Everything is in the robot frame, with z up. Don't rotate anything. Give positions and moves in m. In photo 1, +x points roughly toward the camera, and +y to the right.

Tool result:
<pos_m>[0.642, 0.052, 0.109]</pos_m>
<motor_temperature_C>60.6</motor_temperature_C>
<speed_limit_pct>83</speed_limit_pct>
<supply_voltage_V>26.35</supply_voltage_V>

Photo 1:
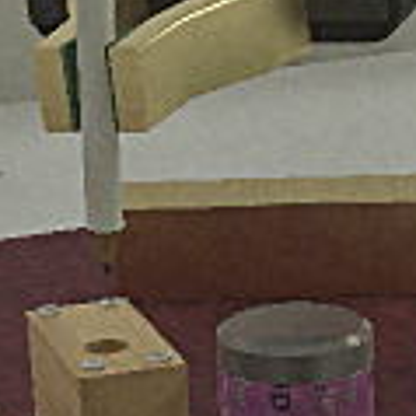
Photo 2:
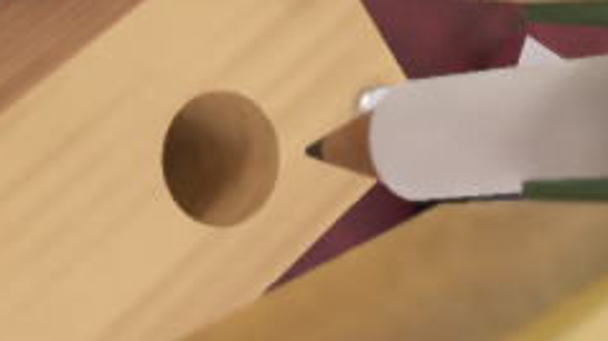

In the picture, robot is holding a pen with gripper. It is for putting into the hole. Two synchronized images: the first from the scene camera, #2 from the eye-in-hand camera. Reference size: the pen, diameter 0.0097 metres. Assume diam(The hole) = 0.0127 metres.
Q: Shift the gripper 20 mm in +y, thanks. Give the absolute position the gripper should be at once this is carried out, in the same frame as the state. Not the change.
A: [0.642, 0.072, 0.109]
